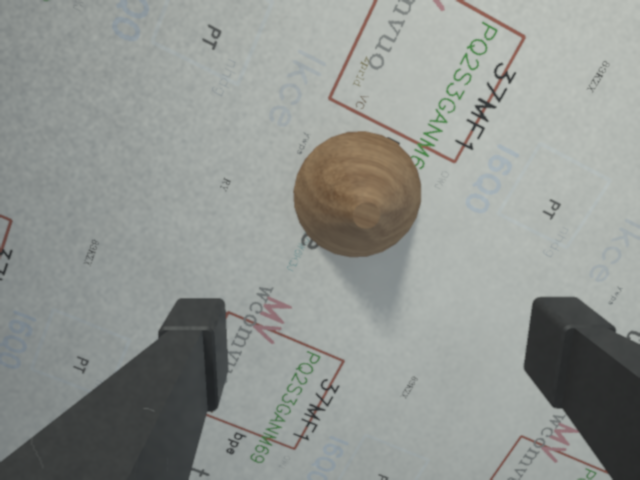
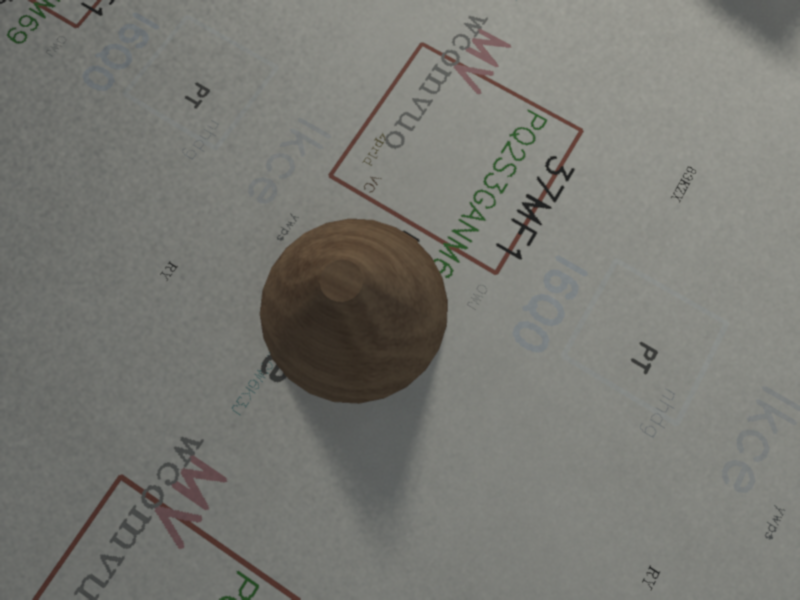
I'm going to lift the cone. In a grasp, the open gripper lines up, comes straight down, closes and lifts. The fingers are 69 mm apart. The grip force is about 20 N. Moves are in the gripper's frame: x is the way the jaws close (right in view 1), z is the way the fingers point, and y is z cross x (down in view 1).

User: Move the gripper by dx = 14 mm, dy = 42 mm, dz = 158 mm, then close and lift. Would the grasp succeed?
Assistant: No

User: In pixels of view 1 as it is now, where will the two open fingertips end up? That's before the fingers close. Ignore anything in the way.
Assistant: [298, 270] and [423, 270]

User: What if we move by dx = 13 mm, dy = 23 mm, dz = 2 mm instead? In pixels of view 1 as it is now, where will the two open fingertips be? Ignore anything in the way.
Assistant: [286, 416] and [564, 414]

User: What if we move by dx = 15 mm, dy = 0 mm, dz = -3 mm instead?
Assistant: [291, 342] and [595, 340]

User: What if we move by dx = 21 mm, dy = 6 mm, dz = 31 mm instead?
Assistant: [317, 304] and [551, 304]
